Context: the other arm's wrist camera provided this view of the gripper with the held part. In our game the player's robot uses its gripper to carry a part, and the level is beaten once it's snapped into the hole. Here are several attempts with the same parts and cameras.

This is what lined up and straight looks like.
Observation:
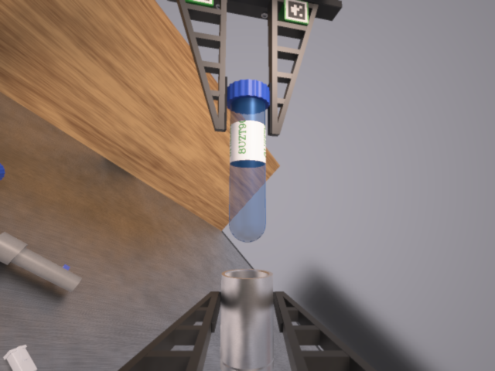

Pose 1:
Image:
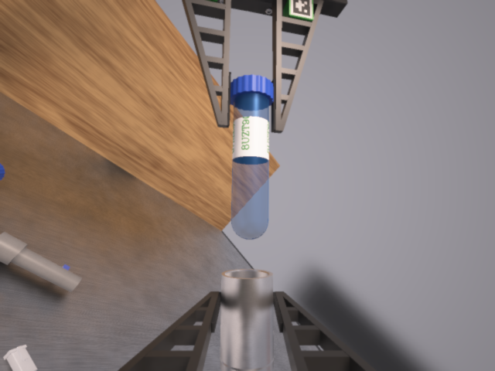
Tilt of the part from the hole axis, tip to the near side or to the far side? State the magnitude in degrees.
0 degrees

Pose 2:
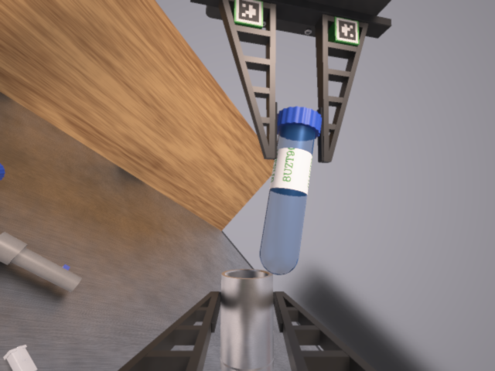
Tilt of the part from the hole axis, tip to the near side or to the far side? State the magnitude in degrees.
Near side, 3 degrees

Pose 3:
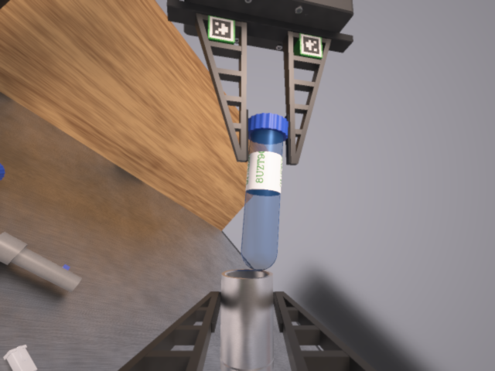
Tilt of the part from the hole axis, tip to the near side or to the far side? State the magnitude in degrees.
Near side, 5 degrees

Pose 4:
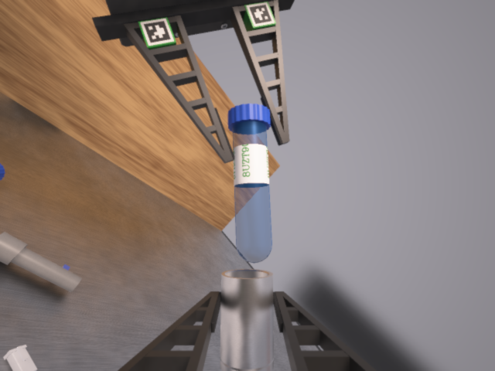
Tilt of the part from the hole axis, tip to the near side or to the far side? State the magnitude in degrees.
0 degrees

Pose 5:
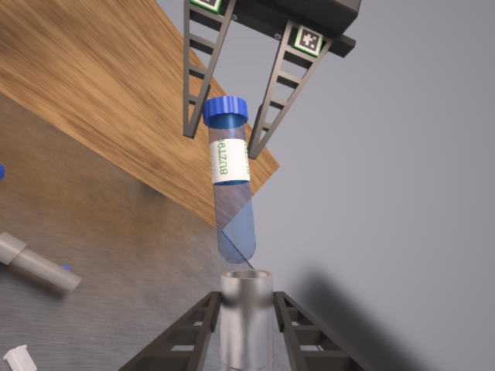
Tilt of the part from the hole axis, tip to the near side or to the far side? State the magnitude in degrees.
Far side, 1 degree

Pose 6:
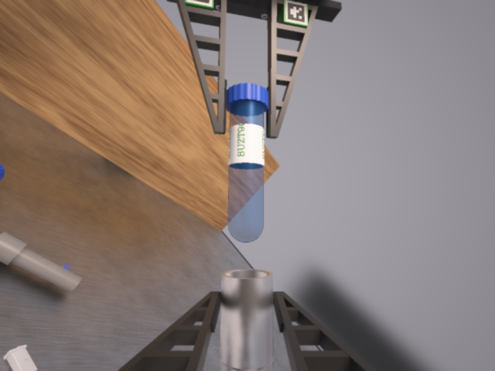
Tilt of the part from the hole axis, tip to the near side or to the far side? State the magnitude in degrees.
Far side, 1 degree

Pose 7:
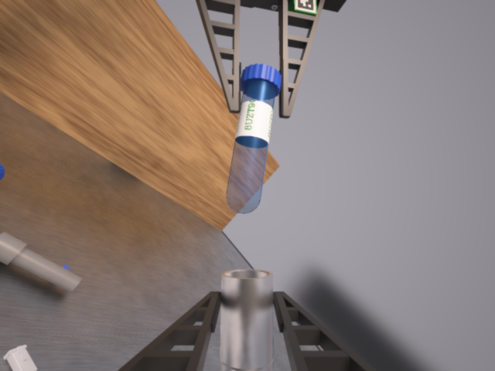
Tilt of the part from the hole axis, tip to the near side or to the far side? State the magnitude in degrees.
Near side, 2 degrees
